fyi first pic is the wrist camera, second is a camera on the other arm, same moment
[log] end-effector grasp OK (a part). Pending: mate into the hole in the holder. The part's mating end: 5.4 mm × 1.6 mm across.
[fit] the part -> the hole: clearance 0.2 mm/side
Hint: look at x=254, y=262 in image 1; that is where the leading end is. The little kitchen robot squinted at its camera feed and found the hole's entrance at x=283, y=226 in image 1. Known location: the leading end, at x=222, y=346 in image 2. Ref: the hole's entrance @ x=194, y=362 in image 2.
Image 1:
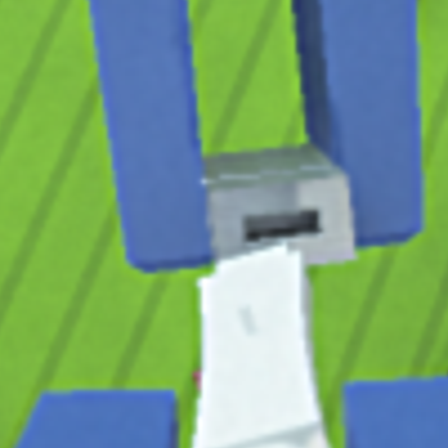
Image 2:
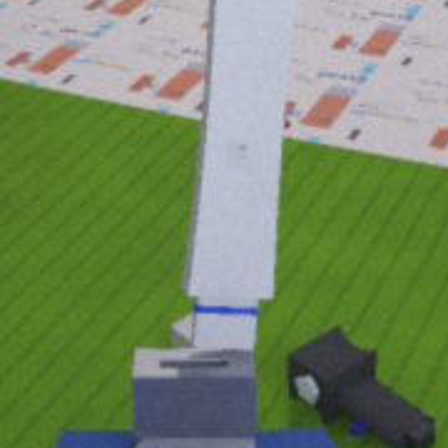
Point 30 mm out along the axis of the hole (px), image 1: x=335, y=300
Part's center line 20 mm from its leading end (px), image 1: x=259, y=363
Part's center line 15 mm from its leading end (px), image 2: x=236, y=181
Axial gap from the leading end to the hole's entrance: 0.5 mm
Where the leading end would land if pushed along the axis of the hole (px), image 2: x=222, y=352
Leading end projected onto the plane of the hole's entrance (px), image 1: x=254, y=261
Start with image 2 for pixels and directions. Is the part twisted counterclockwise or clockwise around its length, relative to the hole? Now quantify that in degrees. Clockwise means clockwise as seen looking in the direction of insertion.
11° counterclockwise
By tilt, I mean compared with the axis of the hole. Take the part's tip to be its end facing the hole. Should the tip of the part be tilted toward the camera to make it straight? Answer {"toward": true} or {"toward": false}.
{"toward": false}
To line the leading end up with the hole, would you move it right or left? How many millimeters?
2.4 mm left
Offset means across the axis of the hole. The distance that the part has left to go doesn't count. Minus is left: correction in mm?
-2.4 mm
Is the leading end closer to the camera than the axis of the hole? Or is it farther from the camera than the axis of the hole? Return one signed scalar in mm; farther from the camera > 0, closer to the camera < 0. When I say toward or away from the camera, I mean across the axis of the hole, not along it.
+2.5
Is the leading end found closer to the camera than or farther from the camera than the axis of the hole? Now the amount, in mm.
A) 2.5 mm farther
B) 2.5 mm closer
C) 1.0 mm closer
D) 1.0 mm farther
A
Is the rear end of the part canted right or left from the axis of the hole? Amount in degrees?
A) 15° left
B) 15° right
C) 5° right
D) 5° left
C
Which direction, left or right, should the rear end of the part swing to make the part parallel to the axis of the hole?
Left
